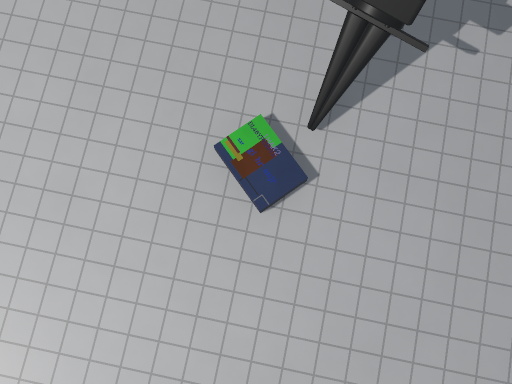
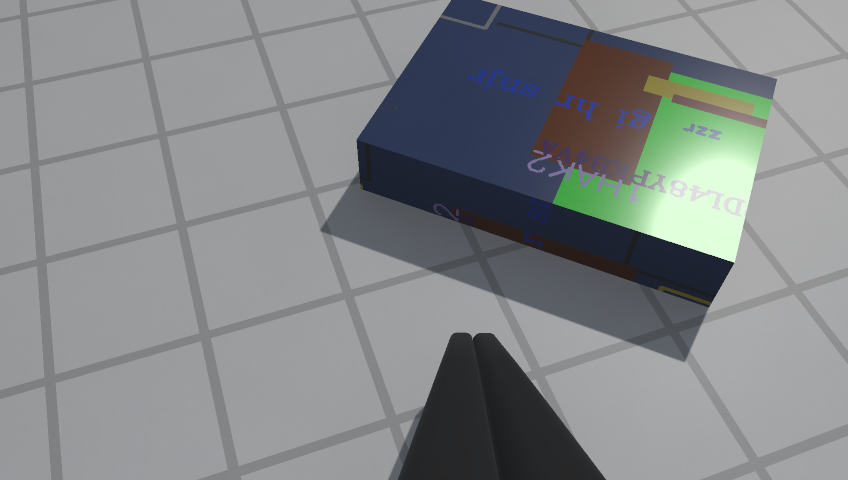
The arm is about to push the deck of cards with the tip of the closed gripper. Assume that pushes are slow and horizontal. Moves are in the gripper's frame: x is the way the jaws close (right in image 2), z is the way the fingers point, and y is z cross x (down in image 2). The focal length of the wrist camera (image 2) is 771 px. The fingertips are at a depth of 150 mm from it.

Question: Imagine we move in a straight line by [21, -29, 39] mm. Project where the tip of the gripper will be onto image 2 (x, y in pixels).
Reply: [556, 166]

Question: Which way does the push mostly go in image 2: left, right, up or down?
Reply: up

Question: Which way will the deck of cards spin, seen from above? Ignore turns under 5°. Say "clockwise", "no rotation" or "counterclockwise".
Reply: no rotation

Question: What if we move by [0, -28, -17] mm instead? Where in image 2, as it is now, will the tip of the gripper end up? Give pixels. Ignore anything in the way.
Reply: [483, 230]

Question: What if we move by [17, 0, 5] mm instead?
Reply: [554, 340]
